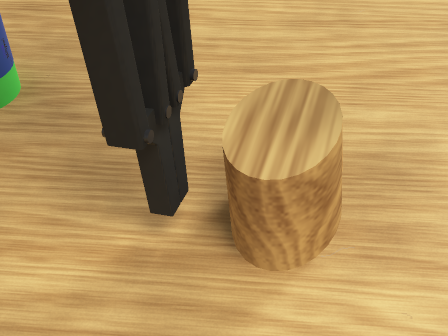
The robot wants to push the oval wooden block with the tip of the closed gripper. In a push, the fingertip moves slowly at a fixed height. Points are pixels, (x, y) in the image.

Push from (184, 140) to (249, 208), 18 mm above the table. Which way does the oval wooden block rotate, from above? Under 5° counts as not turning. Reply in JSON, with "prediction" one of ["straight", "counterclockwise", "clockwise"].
{"prediction": "counterclockwise"}
